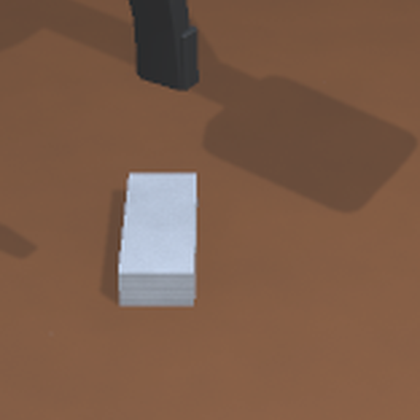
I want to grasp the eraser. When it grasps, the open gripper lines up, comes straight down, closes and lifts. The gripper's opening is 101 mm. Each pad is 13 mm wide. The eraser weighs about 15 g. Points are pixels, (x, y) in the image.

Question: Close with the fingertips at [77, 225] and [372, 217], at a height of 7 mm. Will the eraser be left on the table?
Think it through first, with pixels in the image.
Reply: Way in: clear.
The fingers overlap it by 6 mm from their tips.
Width at the pads: 23 mm
Once gripped, the pads press on it head-on.
Weight: about 15 g
Center of mass: [160, 236], 7 mm horizontally from the middle of where it's gripped
The pads can hold that.
Answer: No
